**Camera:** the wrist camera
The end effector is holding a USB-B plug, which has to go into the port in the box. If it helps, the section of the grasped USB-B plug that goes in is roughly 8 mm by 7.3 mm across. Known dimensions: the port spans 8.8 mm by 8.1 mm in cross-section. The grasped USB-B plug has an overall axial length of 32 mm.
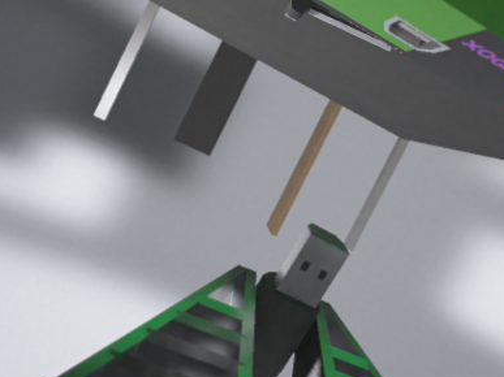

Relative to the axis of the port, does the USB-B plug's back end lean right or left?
Left

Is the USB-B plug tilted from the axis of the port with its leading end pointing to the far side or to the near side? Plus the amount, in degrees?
Near side, 4.8°

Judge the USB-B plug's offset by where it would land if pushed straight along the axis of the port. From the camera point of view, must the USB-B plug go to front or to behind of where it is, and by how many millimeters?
To front, 1 mm

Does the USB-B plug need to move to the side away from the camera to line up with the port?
No
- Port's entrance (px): [412, 36]
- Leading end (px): [327, 235]
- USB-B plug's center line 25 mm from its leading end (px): [257, 347]
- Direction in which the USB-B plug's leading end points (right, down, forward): [0.51, -0.85, -0.14]
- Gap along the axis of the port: 38 mm
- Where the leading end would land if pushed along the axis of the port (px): [425, 45]
